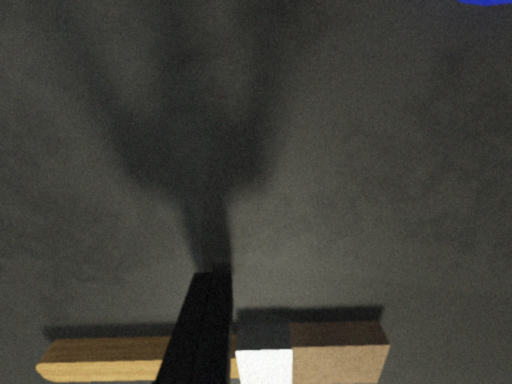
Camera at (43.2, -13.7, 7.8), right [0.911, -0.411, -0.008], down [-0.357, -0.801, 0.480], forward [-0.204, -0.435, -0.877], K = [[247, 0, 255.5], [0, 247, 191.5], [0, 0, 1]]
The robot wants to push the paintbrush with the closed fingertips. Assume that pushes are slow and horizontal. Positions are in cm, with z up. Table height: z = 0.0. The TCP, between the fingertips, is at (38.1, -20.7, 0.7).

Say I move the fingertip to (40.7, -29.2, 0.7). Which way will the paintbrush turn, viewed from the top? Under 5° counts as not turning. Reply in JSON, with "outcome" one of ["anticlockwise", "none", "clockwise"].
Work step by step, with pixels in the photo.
The push goes from (214, 288) to (331, 373).
In the photo, it goes mostly right.
The center of mass is at (232, 356).
The push's line passes above the center of mass.
Pushing right, above the center of mass, turns it clockwise.
Answer: {"outcome": "clockwise"}
